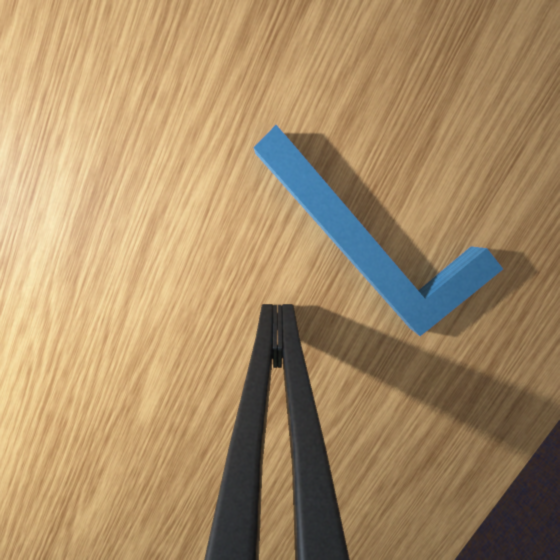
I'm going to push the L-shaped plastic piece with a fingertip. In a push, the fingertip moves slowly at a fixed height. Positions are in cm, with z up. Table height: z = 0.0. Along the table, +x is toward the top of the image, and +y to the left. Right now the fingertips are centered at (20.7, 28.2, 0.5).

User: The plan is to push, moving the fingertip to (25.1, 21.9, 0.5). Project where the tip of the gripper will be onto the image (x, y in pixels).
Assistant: (385, 242)

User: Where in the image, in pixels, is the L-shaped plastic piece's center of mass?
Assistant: (375, 248)

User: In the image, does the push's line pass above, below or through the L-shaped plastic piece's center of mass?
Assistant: Through it

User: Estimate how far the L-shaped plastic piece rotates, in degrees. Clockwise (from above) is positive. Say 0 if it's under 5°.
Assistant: 0

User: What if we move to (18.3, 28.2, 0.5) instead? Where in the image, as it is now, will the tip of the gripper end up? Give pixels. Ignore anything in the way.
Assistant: (277, 350)
